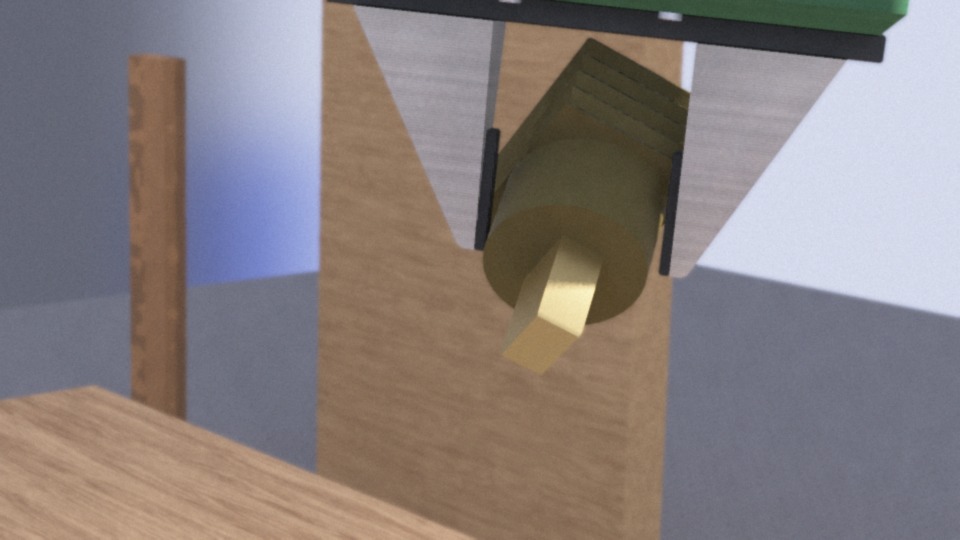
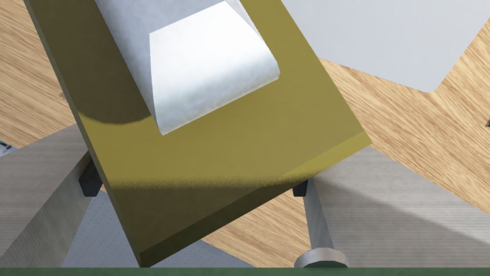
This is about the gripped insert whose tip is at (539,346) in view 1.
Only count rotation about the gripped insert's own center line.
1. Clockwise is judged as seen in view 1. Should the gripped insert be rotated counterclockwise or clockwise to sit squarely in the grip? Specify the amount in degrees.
counterclockwise, 28 deg

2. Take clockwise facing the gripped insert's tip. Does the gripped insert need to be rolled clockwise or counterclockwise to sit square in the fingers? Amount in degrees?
counterclockwise, 28 deg

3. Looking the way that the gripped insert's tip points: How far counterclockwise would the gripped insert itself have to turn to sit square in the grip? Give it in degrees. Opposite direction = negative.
-28

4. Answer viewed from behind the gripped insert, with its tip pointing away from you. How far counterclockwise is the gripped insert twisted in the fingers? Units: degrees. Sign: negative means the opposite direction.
+28
